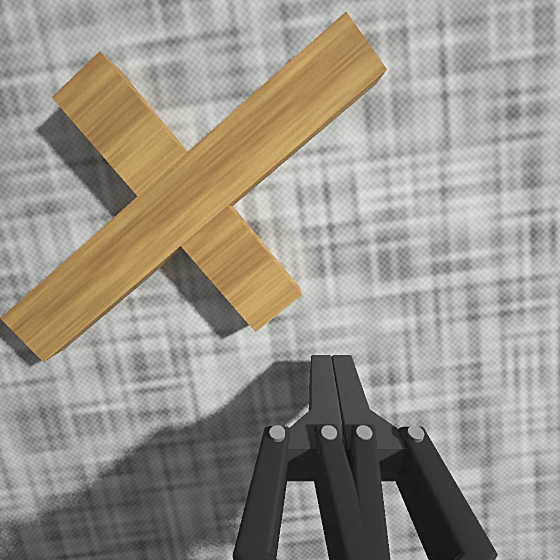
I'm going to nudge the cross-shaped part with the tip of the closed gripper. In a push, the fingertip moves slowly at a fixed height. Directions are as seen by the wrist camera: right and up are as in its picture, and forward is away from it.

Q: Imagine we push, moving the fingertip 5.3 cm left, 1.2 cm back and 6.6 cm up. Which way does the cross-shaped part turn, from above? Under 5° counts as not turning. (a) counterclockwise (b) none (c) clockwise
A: b
